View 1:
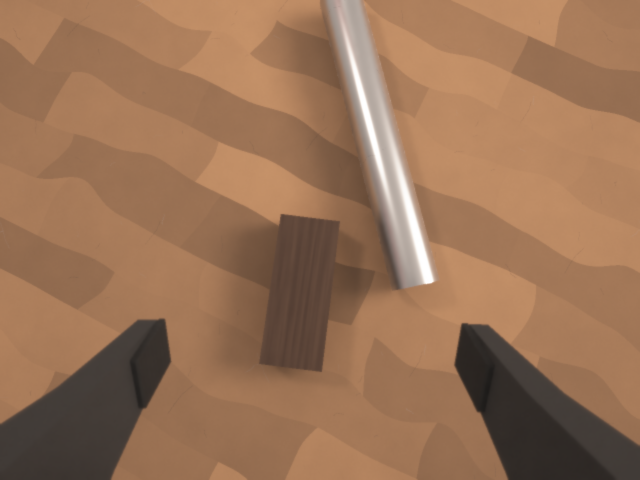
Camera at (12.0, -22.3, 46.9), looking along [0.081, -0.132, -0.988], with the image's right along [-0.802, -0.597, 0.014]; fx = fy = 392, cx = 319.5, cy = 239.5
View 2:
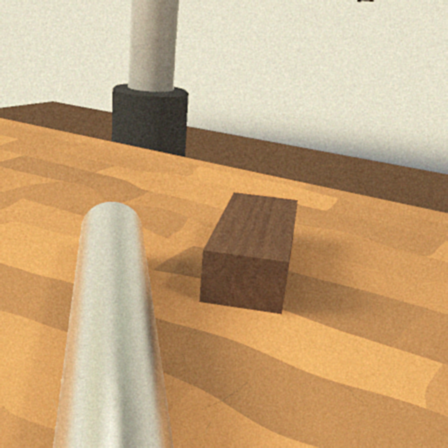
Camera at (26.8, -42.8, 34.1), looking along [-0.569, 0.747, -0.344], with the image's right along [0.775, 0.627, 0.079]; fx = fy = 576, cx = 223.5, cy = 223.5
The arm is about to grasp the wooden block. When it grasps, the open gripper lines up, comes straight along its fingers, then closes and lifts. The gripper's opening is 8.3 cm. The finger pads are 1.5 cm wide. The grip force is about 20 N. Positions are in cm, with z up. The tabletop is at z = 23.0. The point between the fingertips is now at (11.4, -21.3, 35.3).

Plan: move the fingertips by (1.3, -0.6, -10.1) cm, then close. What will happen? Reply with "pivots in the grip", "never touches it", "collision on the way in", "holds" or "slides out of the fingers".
holds
